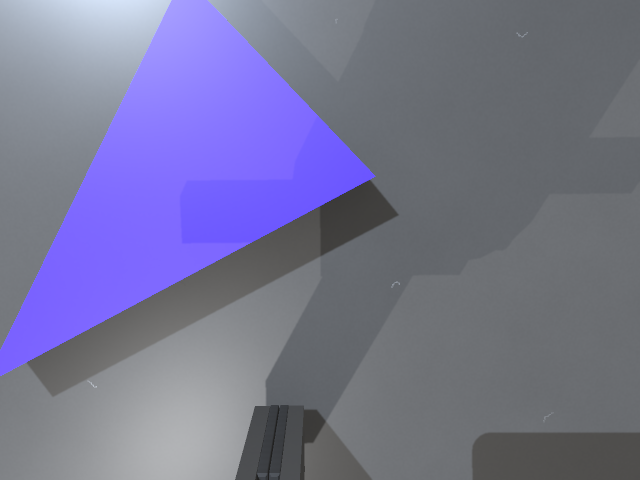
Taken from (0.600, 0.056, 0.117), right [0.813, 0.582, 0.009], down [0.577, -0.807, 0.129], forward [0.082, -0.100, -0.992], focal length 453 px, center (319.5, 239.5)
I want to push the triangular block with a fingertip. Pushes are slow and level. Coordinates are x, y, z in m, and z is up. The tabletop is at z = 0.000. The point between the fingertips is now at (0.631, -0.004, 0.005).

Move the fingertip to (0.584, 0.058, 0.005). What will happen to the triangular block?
It slides, and turns counterclockwise by about 35° (seen from above).
